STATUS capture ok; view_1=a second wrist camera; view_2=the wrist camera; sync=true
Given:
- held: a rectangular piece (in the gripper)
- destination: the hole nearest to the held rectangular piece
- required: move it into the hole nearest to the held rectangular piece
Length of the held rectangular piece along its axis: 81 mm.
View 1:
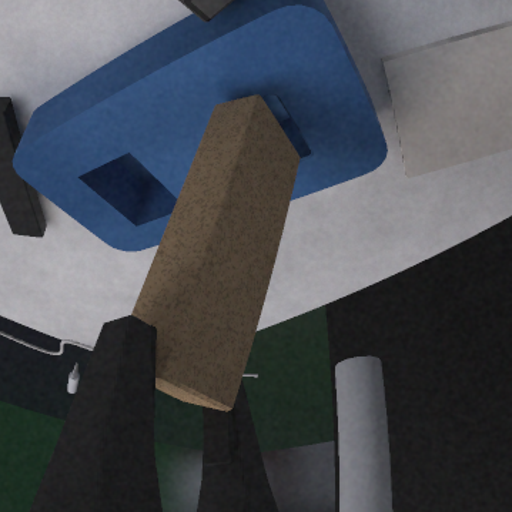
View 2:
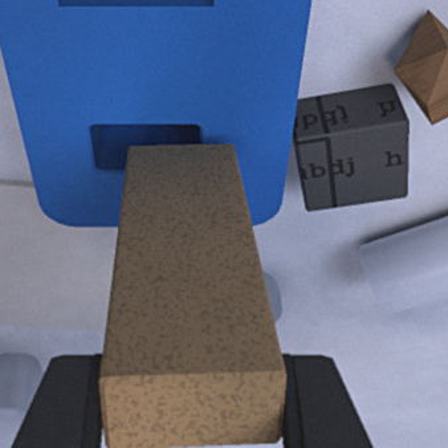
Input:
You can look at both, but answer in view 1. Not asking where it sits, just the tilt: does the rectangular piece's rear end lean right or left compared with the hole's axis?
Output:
Left
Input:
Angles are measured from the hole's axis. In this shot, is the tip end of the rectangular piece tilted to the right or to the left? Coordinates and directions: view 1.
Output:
It's tilted to the right.
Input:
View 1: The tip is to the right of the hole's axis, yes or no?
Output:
No
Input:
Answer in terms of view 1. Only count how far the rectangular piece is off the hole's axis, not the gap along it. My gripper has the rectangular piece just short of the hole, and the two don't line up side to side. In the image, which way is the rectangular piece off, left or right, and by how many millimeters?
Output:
Left, 3.5 mm
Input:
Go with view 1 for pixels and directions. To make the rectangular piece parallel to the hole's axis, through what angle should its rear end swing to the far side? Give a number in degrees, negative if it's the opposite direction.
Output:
-5
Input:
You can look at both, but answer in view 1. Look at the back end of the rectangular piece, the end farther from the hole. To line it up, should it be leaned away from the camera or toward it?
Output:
Toward it
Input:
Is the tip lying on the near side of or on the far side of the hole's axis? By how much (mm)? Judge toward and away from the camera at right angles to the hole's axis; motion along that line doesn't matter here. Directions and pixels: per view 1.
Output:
Near side, 9.7 mm
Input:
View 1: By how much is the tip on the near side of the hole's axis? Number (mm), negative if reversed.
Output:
+9.7
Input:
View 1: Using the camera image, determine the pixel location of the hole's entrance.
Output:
x=271, y=136
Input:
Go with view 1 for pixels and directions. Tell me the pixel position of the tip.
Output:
x=259, y=130
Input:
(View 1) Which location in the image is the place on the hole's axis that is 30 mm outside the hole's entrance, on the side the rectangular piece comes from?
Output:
x=276, y=206
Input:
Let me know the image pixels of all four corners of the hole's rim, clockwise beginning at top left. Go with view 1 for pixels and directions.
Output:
x=224, y=116, x=274, y=94, x=313, y=155, x=267, y=172
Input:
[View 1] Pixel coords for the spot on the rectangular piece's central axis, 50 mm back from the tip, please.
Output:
x=213, y=274
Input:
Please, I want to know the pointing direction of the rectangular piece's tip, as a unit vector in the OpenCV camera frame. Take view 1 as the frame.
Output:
[0.32, -0.80, 0.51]
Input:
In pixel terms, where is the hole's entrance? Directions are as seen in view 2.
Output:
x=145, y=149
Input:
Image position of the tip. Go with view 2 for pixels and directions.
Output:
x=181, y=169
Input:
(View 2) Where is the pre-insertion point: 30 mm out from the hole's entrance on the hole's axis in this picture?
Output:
x=139, y=231
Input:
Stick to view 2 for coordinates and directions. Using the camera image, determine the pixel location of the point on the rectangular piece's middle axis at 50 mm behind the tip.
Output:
x=187, y=286
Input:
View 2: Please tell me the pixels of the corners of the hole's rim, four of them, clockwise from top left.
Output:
x=88, y=126, x=200, y=125, x=199, y=171, x=95, y=172
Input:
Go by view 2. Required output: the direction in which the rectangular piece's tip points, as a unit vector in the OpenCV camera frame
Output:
[-0.04, -0.42, 0.91]
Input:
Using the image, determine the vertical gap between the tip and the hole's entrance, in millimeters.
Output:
7.3 mm
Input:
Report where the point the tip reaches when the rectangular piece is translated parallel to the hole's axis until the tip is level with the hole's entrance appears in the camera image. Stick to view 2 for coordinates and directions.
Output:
x=181, y=151
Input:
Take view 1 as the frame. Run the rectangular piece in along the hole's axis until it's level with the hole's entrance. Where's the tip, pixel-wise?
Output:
x=258, y=115
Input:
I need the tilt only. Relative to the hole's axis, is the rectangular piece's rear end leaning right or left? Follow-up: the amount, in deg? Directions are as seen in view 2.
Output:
Right, 1°
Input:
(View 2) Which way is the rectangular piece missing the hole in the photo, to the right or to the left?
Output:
It's missing it to the right.
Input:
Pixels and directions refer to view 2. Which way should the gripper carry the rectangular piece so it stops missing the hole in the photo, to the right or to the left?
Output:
It should carry it to the left.
